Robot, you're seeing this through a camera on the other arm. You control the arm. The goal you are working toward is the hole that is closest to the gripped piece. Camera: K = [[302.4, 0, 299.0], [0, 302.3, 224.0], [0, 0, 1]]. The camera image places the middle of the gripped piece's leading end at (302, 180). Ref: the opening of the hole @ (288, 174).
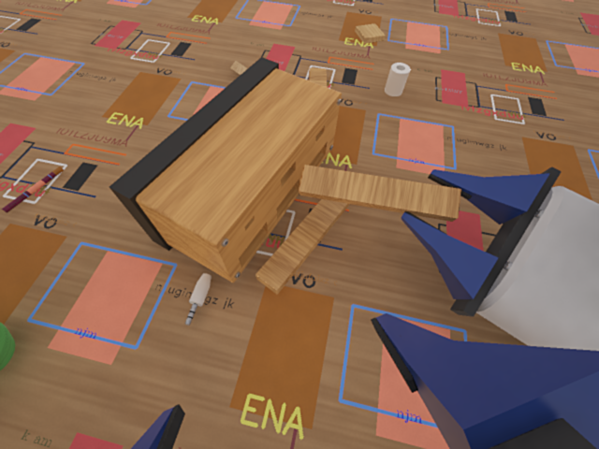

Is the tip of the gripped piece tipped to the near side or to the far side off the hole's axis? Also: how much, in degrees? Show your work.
If it were straight, the gripped piece would be seen about 73° from end-on
It's seen about 79° from end-on
Its back end leans 79 - 73 = 6° to the far side, so its tip points to the near side
Answer: near side, 6°

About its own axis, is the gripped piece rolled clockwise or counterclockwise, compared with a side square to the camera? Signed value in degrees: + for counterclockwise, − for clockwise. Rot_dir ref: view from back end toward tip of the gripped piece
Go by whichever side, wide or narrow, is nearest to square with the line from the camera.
-20

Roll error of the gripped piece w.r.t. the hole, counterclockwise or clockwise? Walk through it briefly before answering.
Across its tip, its midline runs from (299, 192) to (304, 167)
Matched to the hole, that would run from (298, 190) to (305, 170)
So it's rolled about 20° counterclockwise
Answer: counterclockwise

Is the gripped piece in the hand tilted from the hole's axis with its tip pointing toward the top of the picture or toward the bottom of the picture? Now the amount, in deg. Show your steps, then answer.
Tip at (302, 180)
50 mm back along its center line: (377, 192)
If it were straight, that would be at (370, 211)
The difference has a component of 20.8 px toward the top of the picture
At about 1.58 px/mm, that's 20.8 / 1.58 = 13.2 mm
Its back end leans asin(13.2 / 50) = 15° that way, so its tip points toward the bottom of the picture
Answer: down, 15°

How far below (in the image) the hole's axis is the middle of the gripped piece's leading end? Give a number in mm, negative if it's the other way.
-0.2

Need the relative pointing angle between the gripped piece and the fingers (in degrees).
23°

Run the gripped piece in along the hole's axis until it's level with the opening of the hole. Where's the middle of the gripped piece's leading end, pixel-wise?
(288, 173)
